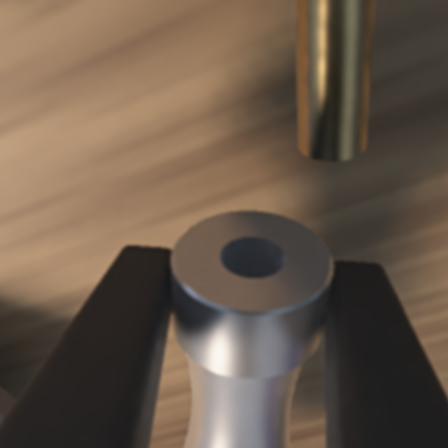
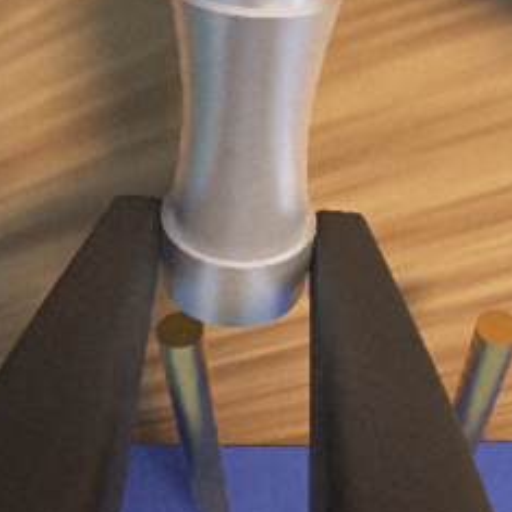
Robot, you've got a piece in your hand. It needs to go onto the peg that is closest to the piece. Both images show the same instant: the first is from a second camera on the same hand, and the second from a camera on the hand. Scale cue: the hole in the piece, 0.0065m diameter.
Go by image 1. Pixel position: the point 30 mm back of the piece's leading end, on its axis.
x=238, y=439
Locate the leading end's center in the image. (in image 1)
x=252, y=257
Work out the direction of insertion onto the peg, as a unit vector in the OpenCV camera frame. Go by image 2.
[0.08, 0.69, 0.72]
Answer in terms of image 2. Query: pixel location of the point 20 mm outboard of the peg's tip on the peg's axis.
x=158, y=208
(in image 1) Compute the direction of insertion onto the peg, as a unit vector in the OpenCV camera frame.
[-0.07, -0.71, -0.70]
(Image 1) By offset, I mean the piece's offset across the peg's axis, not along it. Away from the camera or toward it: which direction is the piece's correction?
Away from the camera.
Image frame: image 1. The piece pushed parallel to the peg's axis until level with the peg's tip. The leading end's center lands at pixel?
x=245, y=155
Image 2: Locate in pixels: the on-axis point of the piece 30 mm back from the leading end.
x=252, y=28
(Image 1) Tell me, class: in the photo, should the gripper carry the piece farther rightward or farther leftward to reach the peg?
It should carry it farther rightward.
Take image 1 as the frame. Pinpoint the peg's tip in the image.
x=332, y=143
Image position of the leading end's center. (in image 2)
x=234, y=275
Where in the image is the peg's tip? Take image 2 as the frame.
x=179, y=329
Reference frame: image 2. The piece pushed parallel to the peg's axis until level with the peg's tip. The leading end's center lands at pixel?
x=239, y=339
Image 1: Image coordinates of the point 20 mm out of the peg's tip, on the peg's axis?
x=328, y=310
